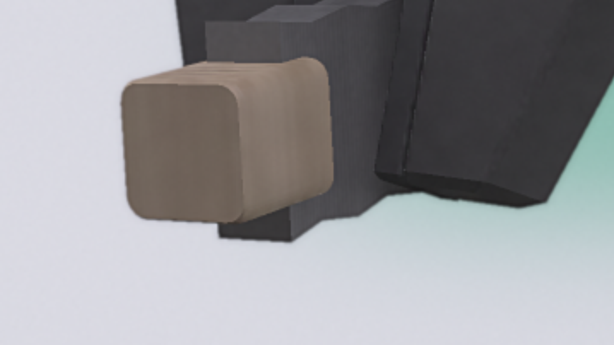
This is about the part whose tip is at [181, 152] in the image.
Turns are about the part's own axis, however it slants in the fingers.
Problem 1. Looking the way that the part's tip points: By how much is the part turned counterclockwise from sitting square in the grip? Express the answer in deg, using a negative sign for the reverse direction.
-5

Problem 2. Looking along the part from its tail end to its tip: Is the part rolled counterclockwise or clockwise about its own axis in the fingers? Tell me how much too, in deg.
clockwise, 5°

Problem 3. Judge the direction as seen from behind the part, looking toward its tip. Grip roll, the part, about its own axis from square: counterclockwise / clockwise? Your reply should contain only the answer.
clockwise

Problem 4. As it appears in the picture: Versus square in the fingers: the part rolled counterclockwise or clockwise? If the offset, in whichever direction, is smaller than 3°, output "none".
counterclockwise
